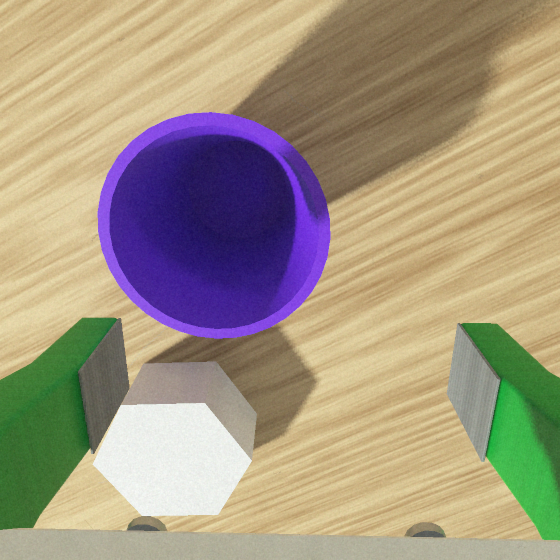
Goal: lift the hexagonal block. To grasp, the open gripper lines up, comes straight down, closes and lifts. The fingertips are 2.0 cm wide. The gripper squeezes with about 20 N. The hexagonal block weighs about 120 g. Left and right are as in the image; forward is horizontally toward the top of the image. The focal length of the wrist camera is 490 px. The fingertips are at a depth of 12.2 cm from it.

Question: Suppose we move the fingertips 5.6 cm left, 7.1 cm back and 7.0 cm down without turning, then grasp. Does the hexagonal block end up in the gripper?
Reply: No

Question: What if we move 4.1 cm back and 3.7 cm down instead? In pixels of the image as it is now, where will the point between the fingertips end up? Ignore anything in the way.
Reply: [287, 404]

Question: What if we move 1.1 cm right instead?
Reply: [330, 357]

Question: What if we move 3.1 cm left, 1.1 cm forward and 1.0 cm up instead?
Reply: [147, 335]

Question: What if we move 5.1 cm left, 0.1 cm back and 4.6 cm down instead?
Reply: [137, 288]
